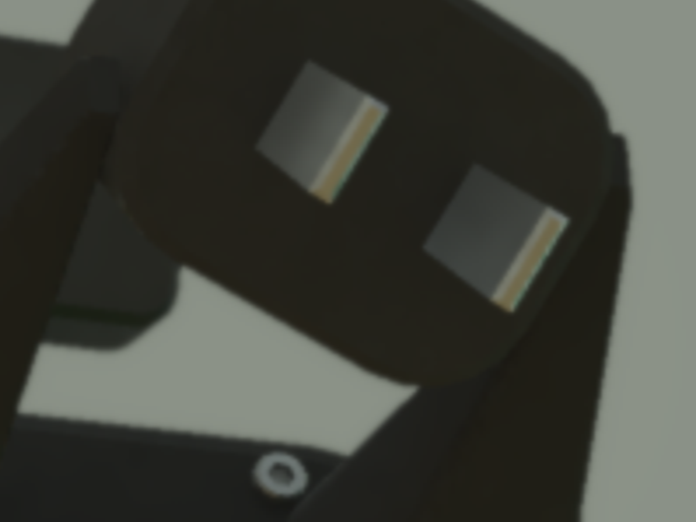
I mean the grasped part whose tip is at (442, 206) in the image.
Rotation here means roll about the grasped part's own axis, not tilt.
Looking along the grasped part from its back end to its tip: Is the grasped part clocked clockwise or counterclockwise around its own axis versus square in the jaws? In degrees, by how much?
22 degrees counterclockwise
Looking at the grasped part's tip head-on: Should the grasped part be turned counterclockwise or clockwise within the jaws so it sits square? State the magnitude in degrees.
22 degrees counterclockwise
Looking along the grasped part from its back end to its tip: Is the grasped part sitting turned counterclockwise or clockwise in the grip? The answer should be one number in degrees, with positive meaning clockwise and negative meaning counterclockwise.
-22
